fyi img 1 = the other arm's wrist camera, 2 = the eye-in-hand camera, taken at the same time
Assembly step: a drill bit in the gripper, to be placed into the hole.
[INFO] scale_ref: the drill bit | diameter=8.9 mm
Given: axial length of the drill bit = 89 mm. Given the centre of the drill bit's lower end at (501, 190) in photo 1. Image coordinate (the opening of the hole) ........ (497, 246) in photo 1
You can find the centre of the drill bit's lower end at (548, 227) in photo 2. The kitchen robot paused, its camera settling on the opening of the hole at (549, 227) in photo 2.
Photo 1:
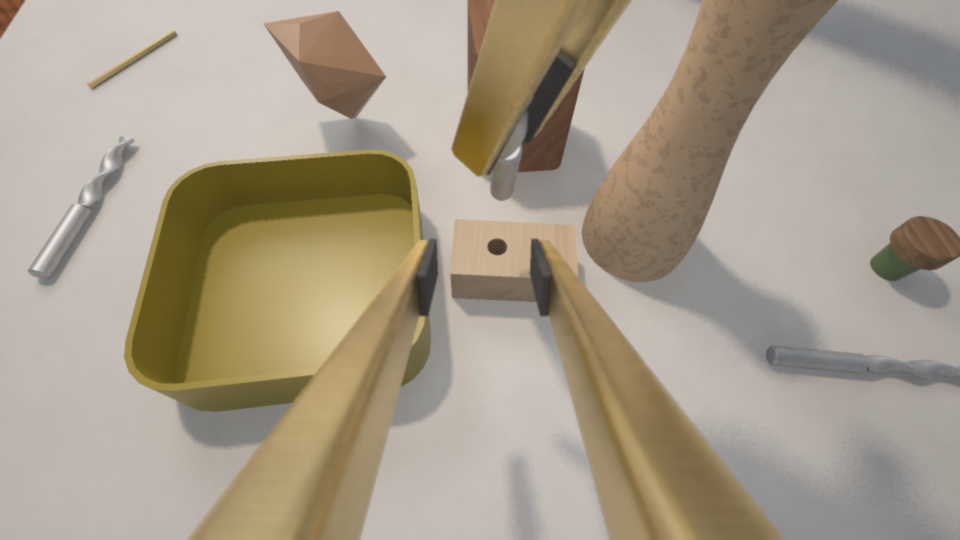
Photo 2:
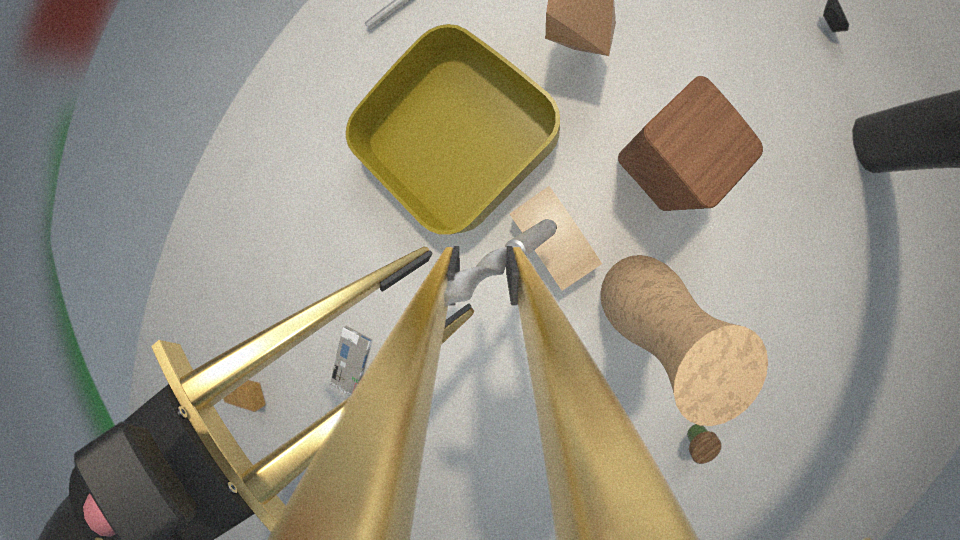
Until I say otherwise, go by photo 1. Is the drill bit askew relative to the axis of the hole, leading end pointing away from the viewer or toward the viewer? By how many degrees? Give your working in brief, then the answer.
If it were straight, the drill bit would be seen about 40° from end-on
It's seen about 18° from end-on
Its back end leans 40 - 18 = 22° toward the viewer, so its leading end points away from the viewer
=> 22° away
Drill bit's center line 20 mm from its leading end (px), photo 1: (504, 171)
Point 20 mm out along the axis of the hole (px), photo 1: (499, 220)
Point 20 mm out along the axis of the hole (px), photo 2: (548, 227)
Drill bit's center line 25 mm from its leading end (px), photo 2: (528, 241)
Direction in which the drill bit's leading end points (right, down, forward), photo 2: [0.49, -0.33, 0.81]
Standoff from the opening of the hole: 39.1 mm
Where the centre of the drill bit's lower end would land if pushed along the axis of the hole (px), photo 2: (549, 226)
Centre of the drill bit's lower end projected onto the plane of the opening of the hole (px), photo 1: (496, 246)
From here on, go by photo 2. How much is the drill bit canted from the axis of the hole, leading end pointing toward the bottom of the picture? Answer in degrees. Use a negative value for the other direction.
-12
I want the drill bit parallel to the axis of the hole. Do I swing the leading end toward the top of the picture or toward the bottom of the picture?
Down
